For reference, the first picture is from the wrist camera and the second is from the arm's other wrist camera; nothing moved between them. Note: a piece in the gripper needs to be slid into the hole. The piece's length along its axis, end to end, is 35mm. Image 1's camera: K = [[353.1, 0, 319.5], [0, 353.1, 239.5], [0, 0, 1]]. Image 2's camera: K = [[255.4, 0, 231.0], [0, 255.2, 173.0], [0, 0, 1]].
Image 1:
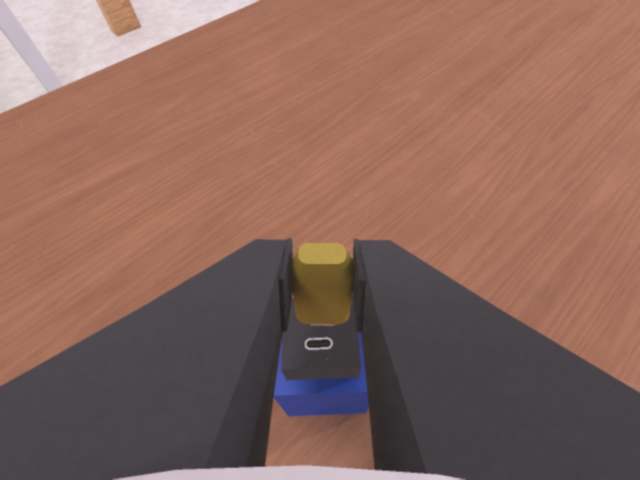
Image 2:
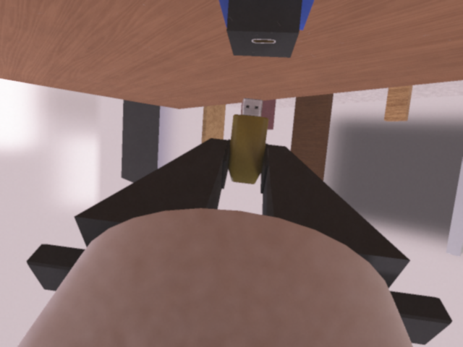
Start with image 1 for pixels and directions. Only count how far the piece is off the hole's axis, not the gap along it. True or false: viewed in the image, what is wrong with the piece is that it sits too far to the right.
True
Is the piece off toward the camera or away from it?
toward
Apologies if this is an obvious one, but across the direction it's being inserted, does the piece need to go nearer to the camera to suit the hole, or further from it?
further
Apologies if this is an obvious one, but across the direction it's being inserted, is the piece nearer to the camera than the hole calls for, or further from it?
nearer
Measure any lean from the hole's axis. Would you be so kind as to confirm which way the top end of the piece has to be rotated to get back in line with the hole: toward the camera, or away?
Toward
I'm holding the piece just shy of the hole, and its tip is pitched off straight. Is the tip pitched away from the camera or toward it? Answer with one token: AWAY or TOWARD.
TOWARD
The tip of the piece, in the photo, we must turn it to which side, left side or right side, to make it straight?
right
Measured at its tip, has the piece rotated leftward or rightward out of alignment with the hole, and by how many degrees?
Leftward, 2°
